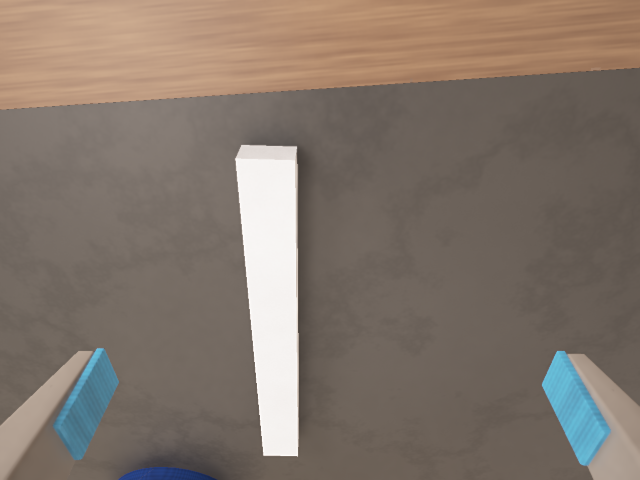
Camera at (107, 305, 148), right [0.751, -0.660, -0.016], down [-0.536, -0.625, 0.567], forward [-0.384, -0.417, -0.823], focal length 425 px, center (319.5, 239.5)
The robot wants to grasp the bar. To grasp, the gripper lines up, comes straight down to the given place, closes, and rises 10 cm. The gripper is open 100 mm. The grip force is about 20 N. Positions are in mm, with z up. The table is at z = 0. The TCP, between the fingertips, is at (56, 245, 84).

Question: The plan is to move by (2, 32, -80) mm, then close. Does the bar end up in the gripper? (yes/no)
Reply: no

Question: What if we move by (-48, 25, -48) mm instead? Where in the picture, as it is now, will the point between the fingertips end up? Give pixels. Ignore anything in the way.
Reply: (172, 274)

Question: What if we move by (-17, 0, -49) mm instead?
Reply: (290, 268)

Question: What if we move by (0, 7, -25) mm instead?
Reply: (310, 276)

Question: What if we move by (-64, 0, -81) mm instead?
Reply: (218, 279)

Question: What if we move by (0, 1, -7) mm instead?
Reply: (325, 340)
